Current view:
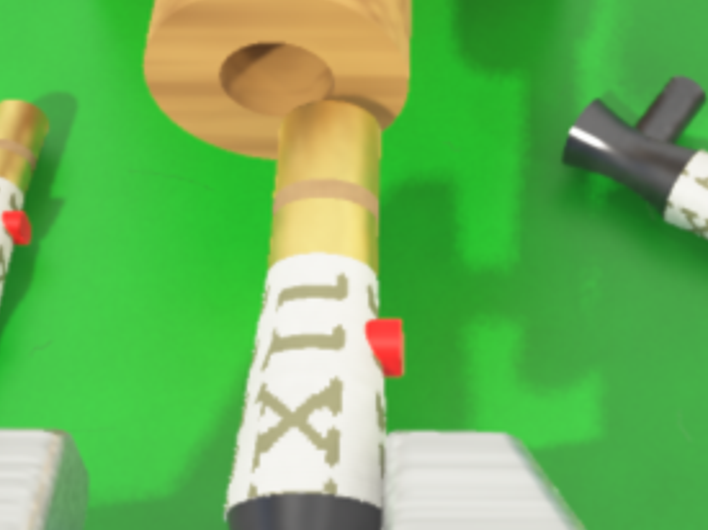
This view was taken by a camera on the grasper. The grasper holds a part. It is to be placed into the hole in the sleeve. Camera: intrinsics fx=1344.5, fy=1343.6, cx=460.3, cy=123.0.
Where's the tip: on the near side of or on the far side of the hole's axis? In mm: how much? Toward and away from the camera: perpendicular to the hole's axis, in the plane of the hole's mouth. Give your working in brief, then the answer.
Tip at [331, 127], hole at [277, 80]
Gap along the axis ≈ 2.4 mm
Pushed straight in, it lands at [333, 99]
Its miss has a component of 14.1 px to the far side
Scale that way ≈ 9.68 px/mm
Offset = 14.1 / 9.68 = 1.5 mm
Final answer: Far side, 1.5 mm
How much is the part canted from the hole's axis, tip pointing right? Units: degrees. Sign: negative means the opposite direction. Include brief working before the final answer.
Tip at [331, 127]
20 mm back along its center line: [314, 418]
If it were straight, that would be at [309, 405]
The difference has a component of 6.4 px right
At about 17.66 px/mm, that's 6.4 / 17.66 = 0.4 mm
Its tail end leans asin(0.4 / 20) = 1° that way, so its tip points left
Final answer: -1
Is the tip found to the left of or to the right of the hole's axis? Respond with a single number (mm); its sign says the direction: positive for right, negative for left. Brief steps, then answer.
Tip at [331, 127], hole at [277, 80]
Gap along the axis ≈ 2.4 mm
Pushed straight in, it lands at [333, 99]
Its miss has a component of 57.5 px right
Scale that way ≈ 15.22 px/mm
Offset = 57.5 / 15.22 = 3.8 mm
Final answer: 3.8
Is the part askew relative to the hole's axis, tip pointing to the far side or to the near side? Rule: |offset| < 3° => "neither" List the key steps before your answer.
If it were straight, the part would be seen about 52° from end-on
It's seen about 57° from end-on
Its tail end leans 57 - 52 = 5° to the far side, so its tip points to the near side
Final answer: Near side
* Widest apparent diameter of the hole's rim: 116 px
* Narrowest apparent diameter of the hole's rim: 74 px
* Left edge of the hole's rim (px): [219, 74]
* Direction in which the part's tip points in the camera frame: [-0.01, -0.83, 0.55]
